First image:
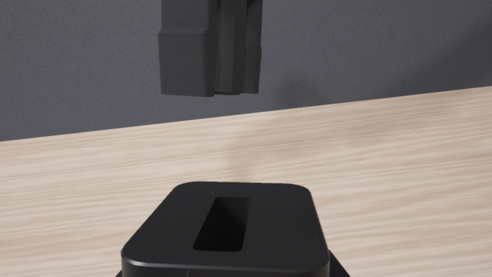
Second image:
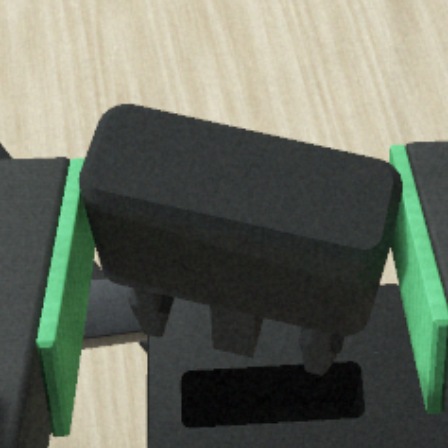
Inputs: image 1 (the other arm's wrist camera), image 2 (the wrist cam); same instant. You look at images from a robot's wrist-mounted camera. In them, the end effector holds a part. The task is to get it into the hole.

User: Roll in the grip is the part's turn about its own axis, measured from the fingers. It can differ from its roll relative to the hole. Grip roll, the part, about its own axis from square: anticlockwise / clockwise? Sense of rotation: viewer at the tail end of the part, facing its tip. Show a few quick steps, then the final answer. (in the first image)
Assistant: Across its tip, its midline runs from (196, 92) to (237, 95)
Square in the fingers, that would run from (194, 92) to (239, 94)
So it's rolled about 16° clockwise
So: clockwise

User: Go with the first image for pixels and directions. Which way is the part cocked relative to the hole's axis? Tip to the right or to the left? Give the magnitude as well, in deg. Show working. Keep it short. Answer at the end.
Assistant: Tip at (216, 93)
10 mm back along its center line: (218, 32)
If it were straight, that would be at (215, 32)
The difference has a component of 2.5 px to the right
At about 6.11 px/mm, that's 2.5 / 6.11 = 0.4 mm
Its tail end leans asin(0.4 / 10) = 2° that way, so its tip points to the left
So: left, 2°

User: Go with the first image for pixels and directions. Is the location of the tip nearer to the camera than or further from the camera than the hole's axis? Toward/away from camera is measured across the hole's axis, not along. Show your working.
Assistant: The first image: tip at (216, 93), hole at (226, 219)
The second image: tip at (240, 324), hole at (272, 394)
Let g be the gap along the axis, d the offset away from the first image's camera, and s the offset to the right in the first image
s ≈ -1.5 mm
In the first image it looks 20.7 mm out along the axis: 0.92 g + 0.39 d = 20.7
In the second image it looks -3.9 mm across the axis (right is positive): 0.98 d + 0.21 s = -3.9
Solving: g = 24.1 mm, d = -3.7 mm
So: nearer

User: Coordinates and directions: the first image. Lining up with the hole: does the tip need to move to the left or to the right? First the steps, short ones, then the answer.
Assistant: Tip at (216, 93), hole at (226, 219)
Gap along the axis ≈ 24.1 mm
Pushed straight in, it lands at (218, 227)
Its miss has a component of 8.1 px to the left
Scale that way ≈ 5.38 px/mm
Offset = 8.1 / 5.38 = 1.5 mm
So: right

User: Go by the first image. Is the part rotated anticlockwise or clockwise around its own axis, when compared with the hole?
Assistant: clockwise

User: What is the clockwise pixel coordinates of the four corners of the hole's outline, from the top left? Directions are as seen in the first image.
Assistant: (215, 196), (251, 197), (241, 252), (190, 250)

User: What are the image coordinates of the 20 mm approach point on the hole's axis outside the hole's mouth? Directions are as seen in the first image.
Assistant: (225, 115)

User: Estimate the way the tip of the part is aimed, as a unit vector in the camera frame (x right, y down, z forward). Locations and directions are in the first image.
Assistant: [-0.04, 0.99, 0.16]

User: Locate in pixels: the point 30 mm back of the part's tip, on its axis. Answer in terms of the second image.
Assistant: (241, 221)

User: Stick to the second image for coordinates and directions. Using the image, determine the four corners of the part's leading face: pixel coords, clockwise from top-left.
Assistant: (160, 274), (337, 315), (324, 375), (142, 333)

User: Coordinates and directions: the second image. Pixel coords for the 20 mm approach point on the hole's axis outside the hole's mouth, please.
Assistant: (273, 342)

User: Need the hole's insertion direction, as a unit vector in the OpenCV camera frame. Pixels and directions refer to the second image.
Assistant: [-0.04, 0.52, 0.85]

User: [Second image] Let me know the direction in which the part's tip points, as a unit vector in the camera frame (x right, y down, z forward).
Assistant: [-0.07, 0.49, 0.87]

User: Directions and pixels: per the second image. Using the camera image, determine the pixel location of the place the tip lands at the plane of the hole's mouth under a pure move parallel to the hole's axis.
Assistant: (244, 388)
